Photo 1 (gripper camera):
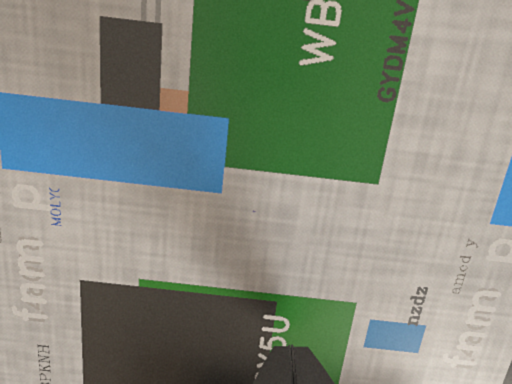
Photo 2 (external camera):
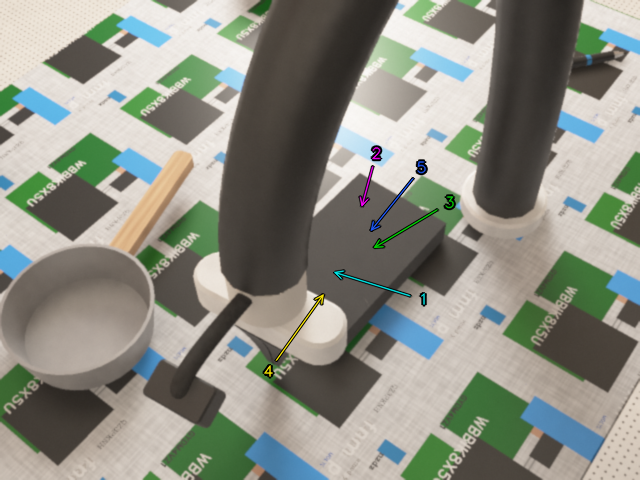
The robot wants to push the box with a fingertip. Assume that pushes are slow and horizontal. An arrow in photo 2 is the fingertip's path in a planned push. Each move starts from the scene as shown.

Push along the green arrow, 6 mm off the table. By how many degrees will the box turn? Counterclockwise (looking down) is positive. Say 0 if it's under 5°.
0

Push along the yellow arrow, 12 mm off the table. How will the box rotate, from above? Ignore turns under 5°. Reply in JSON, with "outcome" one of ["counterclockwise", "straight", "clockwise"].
{"outcome": "straight"}

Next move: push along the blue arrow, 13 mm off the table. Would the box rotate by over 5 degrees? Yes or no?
No
